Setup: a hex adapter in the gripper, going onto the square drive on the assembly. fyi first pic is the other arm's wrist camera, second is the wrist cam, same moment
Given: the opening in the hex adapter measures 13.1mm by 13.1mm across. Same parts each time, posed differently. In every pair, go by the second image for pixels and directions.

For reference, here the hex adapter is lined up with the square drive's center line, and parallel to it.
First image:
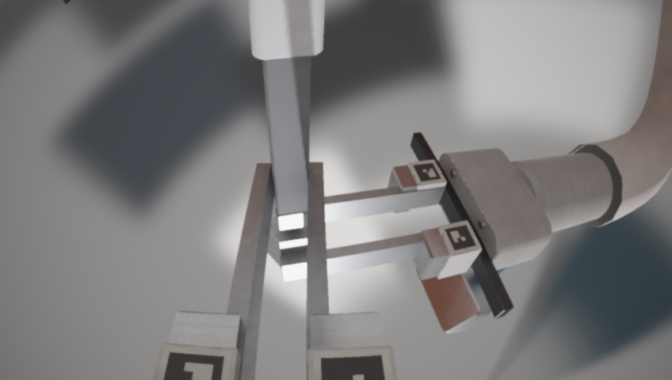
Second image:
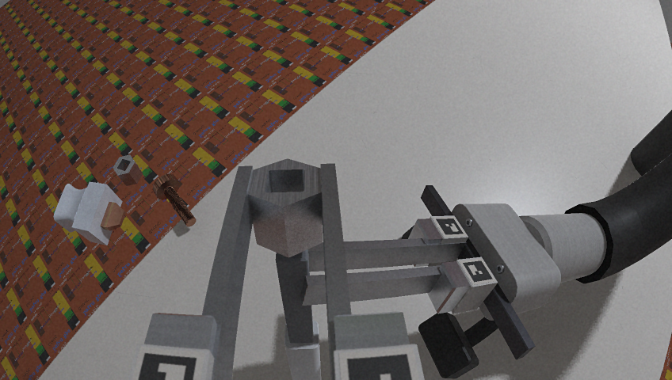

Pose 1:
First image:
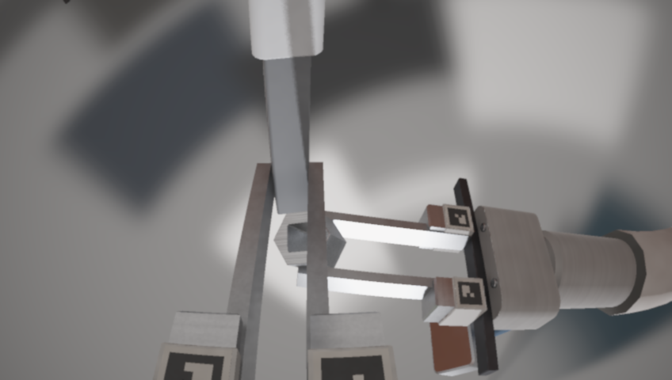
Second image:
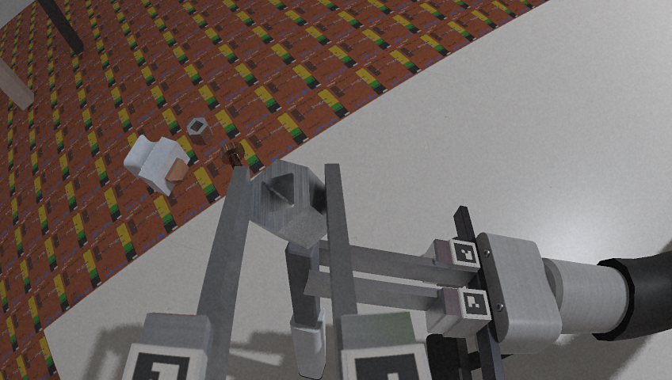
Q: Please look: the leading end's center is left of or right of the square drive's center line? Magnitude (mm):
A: Right, 2.5 mm

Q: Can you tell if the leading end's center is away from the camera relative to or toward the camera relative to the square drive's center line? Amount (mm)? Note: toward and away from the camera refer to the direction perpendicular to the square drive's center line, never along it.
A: Toward, 3.9 mm

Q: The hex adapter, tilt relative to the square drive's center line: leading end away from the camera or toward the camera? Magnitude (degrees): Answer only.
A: Away, 22.2 degrees

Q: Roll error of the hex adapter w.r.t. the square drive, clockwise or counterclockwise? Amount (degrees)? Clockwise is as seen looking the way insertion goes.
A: Counterclockwise, 13.8 degrees
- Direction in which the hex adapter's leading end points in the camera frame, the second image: [0.36, 0.39, 0.85]

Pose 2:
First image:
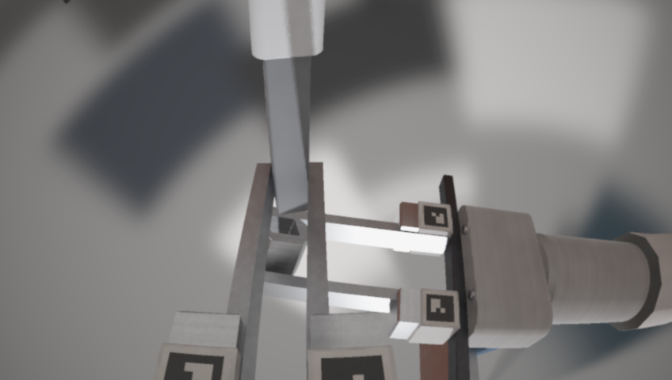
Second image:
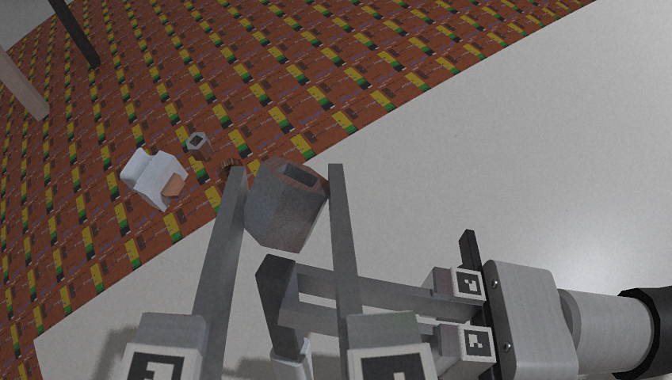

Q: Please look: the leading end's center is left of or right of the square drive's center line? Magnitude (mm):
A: Right, 1.8 mm

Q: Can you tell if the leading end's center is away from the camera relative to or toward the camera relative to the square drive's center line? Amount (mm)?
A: Away, 3.6 mm

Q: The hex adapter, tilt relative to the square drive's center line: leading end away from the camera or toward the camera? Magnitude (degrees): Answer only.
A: Toward, 11.1 degrees

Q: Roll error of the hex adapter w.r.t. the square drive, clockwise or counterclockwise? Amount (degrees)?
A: Counterclockwise, 1.3 degrees
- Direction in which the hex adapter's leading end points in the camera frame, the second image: [-0.41, 0.86, 0.31]

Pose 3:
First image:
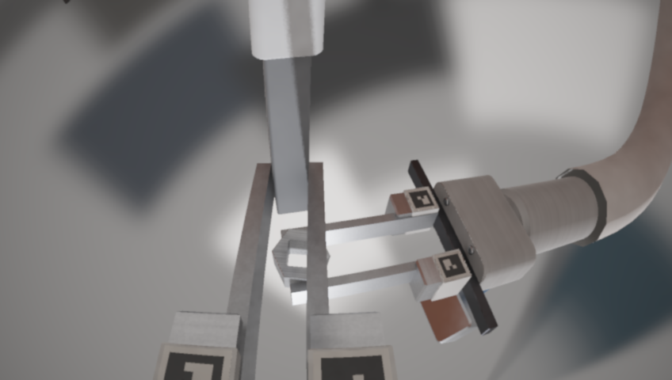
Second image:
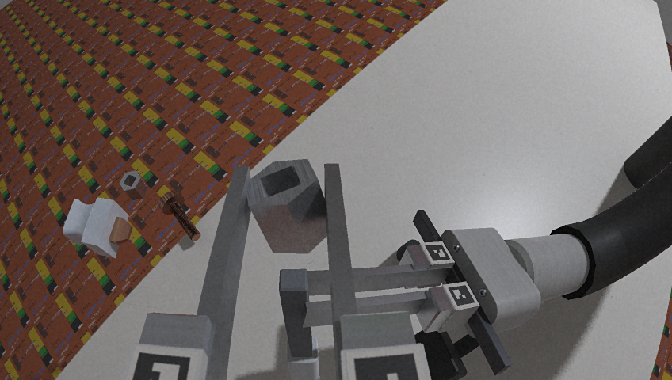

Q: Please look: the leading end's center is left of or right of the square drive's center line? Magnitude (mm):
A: Right, 4.7 mm

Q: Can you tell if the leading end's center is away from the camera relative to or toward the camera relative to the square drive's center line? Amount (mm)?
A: Toward, 3.1 mm

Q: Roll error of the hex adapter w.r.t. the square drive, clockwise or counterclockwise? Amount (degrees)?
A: Counterclockwise, 14.2 degrees
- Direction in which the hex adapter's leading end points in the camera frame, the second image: [0.23, 0.76, 0.60]

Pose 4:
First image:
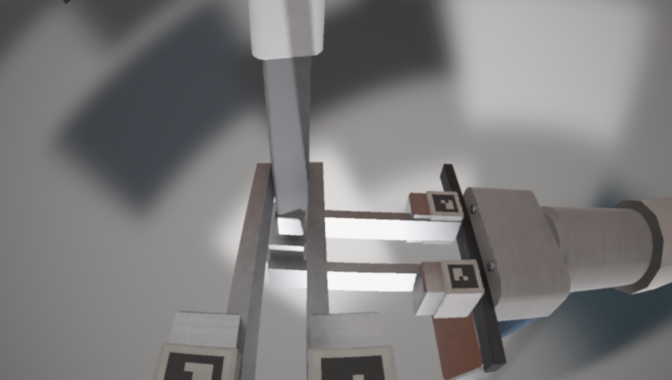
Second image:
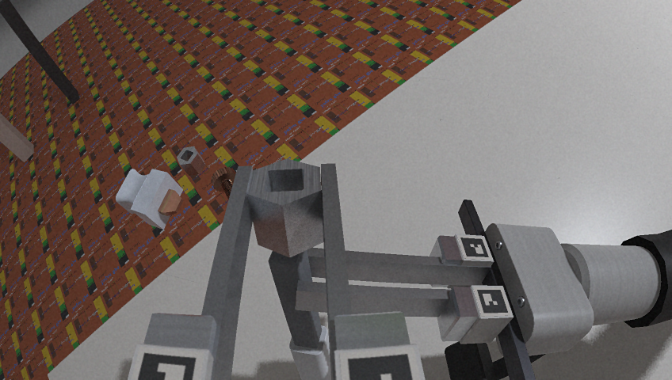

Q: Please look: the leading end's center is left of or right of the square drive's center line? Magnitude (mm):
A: Right, 3.3 mm

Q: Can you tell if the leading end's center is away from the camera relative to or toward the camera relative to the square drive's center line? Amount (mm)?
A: Away, 0.3 mm

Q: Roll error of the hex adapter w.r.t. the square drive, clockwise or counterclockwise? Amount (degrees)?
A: Counterclockwise, 14.2 degrees
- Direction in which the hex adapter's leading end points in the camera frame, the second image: [0.01, 0.81, 0.59]
